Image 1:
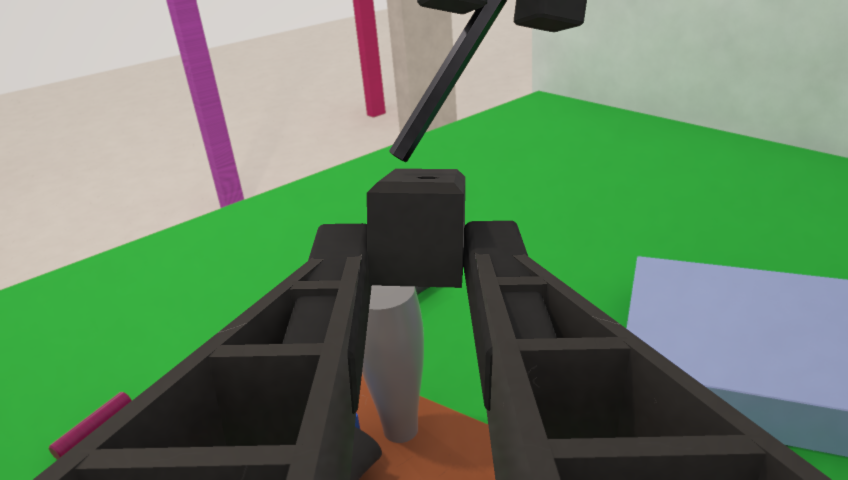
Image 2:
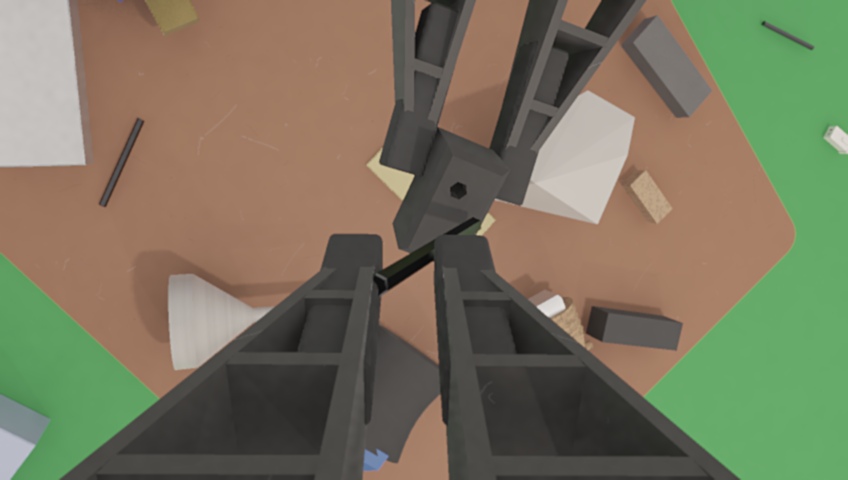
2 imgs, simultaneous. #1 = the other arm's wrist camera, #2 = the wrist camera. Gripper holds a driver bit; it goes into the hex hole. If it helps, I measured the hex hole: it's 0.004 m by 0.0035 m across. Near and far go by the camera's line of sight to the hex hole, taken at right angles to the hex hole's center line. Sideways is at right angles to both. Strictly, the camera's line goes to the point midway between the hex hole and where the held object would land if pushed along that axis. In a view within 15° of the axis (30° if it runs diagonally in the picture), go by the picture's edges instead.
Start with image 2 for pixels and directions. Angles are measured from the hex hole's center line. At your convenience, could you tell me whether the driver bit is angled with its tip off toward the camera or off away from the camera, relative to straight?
Away
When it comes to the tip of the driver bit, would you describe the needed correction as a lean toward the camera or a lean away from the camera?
Toward
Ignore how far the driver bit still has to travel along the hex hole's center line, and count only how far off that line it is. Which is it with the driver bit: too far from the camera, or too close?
Too far from the camera, 7.3 mm.
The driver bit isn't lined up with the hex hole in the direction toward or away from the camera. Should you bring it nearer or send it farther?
Nearer
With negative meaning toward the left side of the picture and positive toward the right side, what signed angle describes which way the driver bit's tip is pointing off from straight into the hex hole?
+21°
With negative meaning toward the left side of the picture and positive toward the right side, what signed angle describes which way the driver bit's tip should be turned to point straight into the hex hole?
-21°
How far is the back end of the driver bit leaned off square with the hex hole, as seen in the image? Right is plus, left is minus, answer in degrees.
-21°
